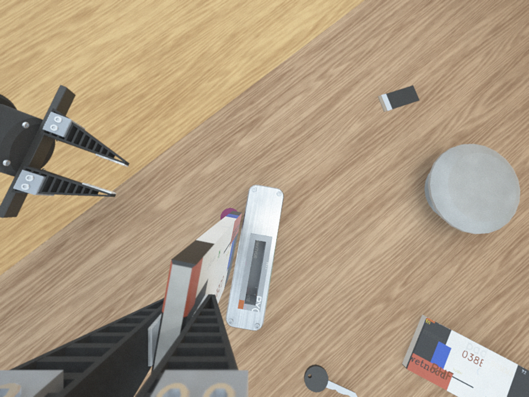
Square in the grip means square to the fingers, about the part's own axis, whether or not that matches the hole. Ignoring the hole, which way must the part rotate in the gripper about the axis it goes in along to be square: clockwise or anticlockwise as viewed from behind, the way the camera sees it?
anticlockwise
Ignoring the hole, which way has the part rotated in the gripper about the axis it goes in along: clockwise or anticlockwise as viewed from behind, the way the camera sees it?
clockwise
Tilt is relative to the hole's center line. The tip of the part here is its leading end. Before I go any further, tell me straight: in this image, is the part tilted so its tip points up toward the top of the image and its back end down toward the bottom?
Yes
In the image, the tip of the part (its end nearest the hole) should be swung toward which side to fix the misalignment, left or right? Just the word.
left
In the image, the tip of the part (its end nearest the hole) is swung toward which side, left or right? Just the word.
right
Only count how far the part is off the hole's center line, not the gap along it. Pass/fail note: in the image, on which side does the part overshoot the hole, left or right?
Left
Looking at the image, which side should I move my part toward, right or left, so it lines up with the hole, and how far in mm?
Right, 20.7 mm
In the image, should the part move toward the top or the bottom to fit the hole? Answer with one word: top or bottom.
bottom
